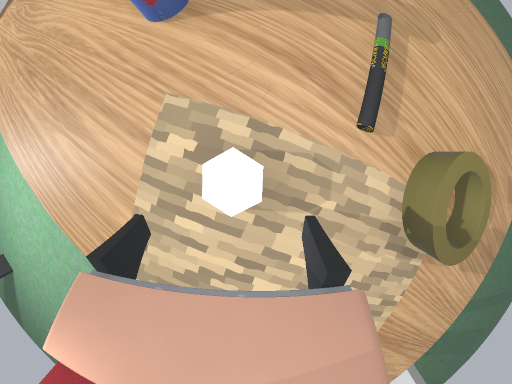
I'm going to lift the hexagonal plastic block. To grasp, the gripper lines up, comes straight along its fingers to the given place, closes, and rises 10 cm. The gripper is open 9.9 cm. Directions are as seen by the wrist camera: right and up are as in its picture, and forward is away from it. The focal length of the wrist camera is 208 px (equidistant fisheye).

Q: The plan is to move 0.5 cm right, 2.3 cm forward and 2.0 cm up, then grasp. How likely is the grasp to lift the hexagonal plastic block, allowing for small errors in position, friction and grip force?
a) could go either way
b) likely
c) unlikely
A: a

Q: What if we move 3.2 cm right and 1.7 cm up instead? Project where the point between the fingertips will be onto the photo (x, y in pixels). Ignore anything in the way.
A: (274, 197)

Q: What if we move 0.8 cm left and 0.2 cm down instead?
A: (207, 229)

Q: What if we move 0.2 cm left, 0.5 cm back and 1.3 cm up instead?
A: (214, 205)

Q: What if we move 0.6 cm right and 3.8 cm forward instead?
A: (235, 218)

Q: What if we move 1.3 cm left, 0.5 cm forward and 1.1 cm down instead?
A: (200, 242)

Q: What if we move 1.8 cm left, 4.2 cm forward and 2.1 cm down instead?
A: (207, 243)
